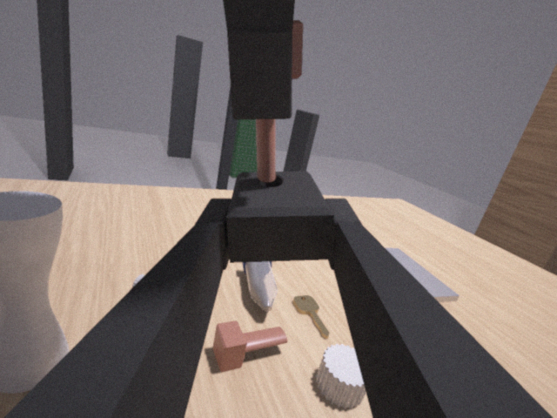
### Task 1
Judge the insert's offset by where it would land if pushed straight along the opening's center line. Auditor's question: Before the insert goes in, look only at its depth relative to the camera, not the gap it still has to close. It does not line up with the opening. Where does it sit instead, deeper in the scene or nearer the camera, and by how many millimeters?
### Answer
Nearer the camera, 3 mm
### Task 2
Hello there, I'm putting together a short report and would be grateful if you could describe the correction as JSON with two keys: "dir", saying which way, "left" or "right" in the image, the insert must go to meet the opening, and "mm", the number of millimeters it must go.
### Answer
{"dir": "right", "mm": 2}
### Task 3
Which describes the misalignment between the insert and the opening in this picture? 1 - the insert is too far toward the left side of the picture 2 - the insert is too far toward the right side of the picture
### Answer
1
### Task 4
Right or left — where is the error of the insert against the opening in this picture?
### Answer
Left
